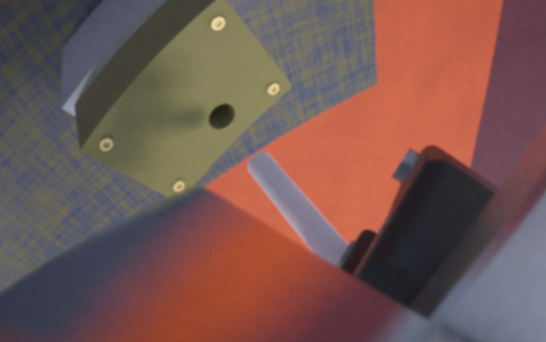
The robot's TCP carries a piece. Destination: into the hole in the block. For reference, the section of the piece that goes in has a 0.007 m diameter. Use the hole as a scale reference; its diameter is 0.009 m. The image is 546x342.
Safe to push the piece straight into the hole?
Yes. It's lined up and straight, so slide it straight in.
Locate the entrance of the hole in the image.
(222, 116)
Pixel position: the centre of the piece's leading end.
(259, 163)
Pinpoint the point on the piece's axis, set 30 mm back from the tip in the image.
(322, 239)
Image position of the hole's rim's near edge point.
(214, 107)
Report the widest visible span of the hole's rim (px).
29 px
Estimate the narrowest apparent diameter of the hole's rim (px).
22 px
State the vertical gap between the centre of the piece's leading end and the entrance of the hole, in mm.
26.8 mm
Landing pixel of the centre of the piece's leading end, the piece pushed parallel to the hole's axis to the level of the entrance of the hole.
(222, 117)
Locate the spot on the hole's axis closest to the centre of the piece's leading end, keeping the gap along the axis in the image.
(259, 162)
